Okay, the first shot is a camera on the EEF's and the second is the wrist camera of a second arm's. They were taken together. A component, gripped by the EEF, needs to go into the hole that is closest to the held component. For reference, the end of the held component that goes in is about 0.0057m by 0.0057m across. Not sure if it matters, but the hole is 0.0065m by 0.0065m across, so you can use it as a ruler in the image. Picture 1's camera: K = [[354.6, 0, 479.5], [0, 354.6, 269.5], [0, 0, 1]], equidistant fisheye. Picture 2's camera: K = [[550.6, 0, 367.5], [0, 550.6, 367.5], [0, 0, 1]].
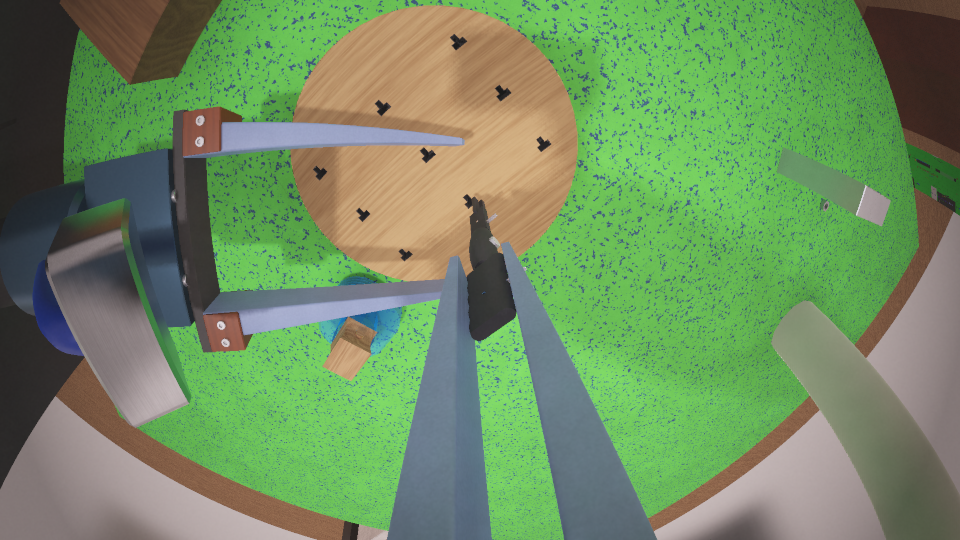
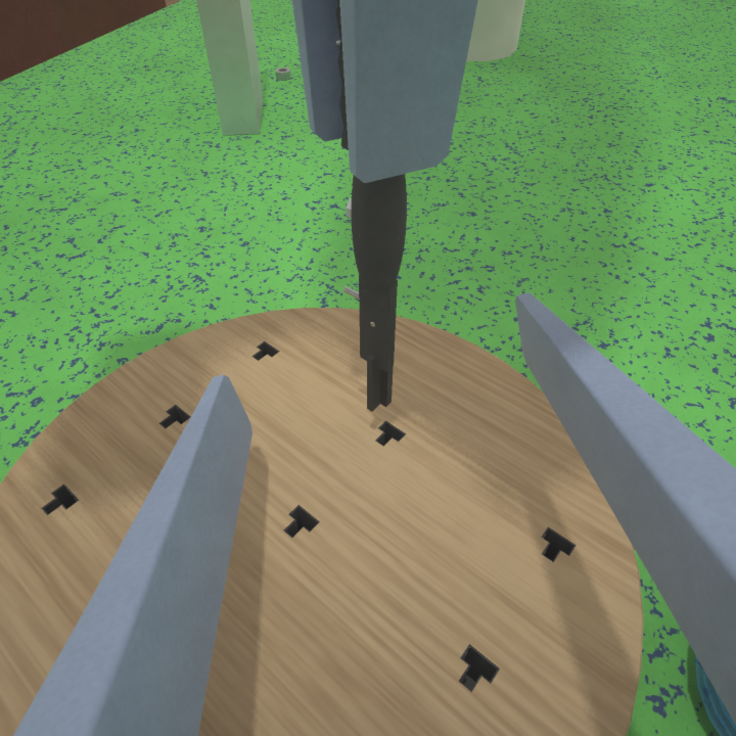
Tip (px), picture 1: (476, 201)
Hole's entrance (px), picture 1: (469, 200)
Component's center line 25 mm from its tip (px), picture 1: (479, 220)
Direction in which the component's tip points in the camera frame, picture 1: [-0.06, -0.51, 0.86]
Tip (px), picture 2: (376, 404)
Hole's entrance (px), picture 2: (387, 435)
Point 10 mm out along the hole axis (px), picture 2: (388, 411)
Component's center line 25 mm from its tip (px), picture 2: (377, 333)
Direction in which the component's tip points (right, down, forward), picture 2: [0.00, 0.69, 0.73]
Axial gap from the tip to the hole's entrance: 9.6 mm
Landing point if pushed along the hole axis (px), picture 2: (375, 426)
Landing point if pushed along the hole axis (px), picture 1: (475, 195)
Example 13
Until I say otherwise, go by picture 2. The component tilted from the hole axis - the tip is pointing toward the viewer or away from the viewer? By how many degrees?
0°
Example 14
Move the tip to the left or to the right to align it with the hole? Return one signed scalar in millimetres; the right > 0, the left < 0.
3.3
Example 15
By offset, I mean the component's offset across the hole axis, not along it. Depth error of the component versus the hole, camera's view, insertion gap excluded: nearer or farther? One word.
farther
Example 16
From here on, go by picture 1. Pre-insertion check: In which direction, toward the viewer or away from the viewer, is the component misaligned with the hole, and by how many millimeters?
Toward the viewer, 2.3 mm
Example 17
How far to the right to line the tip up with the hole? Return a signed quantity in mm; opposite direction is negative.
-3.6
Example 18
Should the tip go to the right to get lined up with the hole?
No
